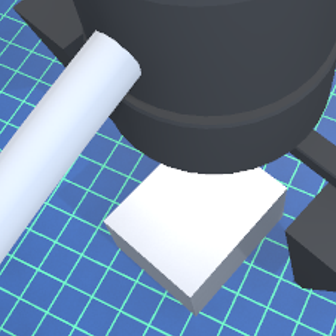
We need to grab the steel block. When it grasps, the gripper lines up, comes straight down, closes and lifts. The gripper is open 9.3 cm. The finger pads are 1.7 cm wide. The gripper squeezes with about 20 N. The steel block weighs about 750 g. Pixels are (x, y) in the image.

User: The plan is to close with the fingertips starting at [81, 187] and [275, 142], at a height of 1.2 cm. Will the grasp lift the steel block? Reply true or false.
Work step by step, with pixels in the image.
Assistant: Way in: clear.
The fingers overlap it by 2.1 cm from their tips.
They meet a corner or a slope.
That's too steep for friction to hold.
Answer: false
